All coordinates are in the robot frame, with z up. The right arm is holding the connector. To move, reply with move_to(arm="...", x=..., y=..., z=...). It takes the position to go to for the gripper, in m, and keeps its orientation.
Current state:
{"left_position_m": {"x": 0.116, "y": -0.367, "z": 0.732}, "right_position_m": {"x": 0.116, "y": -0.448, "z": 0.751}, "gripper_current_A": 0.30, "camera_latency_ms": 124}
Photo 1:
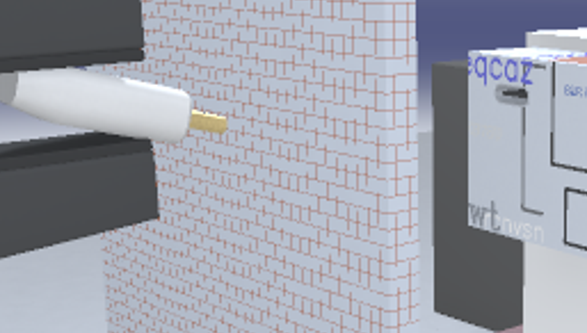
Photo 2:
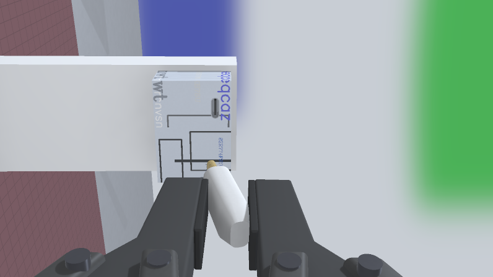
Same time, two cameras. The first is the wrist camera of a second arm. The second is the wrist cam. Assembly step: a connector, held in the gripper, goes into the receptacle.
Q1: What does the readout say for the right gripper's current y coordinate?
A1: -0.448
